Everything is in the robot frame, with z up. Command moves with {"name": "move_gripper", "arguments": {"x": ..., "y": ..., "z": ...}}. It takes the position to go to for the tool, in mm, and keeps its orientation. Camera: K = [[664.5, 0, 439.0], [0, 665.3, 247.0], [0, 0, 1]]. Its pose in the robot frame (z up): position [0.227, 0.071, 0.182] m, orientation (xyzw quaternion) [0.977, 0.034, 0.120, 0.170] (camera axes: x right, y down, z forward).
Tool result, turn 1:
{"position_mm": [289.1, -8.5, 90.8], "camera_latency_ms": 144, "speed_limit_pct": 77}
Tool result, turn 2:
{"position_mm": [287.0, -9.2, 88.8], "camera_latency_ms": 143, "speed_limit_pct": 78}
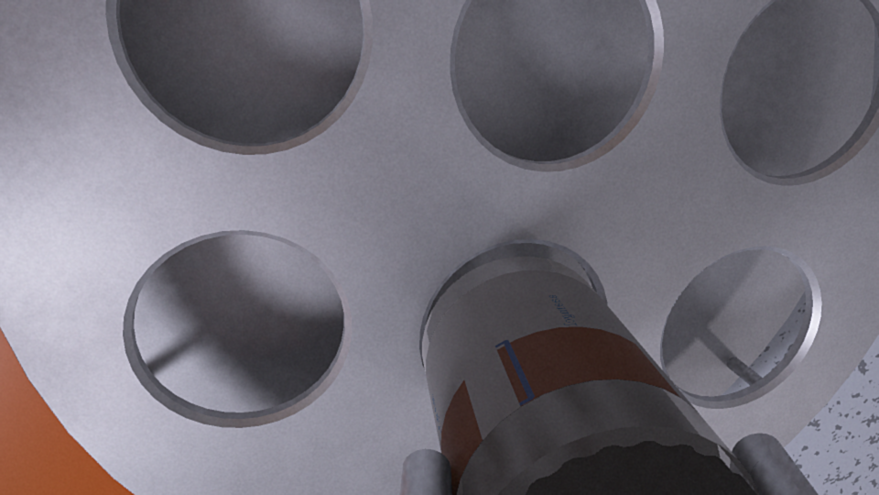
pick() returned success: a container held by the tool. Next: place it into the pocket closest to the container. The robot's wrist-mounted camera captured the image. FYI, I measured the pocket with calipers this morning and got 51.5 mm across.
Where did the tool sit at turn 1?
[289.1, -8.5, 90.8]
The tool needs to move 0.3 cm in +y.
{"name": "move_gripper", "arguments": {"x": 287.0, "y": -6.2, "z": 88.8}}
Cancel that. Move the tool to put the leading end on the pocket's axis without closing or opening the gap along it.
{"name": "move_gripper", "arguments": {"x": 289.0, "y": -8.7, "z": 88.8}}
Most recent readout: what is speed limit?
78%
